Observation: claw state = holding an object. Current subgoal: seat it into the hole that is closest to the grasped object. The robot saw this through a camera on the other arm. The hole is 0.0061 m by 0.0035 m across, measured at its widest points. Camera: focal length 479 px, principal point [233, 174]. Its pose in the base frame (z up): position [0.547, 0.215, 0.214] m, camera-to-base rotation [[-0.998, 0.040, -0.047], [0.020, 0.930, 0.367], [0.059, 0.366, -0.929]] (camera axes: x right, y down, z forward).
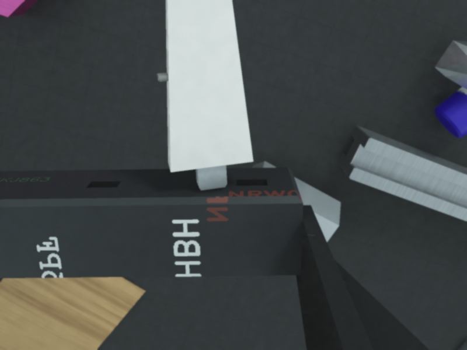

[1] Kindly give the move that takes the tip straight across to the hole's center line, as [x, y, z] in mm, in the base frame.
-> [-7.9, 0.2, -3.6]
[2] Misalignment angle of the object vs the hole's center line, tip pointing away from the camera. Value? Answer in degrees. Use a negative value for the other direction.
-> 5
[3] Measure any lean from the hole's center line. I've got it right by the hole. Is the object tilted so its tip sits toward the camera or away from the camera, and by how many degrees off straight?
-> Tip away from the camera, 5°
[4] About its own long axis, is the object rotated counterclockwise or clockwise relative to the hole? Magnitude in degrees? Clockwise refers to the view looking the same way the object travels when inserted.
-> 13° counterclockwise
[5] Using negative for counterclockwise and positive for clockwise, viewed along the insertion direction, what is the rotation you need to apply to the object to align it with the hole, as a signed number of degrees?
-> +13°
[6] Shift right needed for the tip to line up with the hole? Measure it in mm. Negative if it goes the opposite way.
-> 7.7
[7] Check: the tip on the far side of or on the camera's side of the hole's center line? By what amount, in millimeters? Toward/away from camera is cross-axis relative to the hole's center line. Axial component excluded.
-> 4.0 mm to the camera's side
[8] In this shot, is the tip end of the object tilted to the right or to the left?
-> It's tilted to the right.
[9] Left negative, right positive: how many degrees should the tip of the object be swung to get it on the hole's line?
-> -2°
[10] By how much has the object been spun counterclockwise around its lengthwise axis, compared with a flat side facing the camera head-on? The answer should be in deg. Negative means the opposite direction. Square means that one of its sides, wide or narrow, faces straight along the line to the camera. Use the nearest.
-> 8
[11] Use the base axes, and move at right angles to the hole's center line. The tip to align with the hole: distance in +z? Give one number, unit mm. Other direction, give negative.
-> -3.6
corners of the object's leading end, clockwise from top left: [199, 185], [222, 181], [225, 187], [201, 190]
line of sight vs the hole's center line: 70°
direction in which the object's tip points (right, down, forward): [0.05, 0.91, 0.41]
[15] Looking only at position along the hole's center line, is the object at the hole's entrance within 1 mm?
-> yes
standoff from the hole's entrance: 0.9 mm
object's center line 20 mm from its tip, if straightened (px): [208, 79]
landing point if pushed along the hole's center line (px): [212, 190]
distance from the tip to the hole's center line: 8.7 mm
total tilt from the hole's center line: 5°
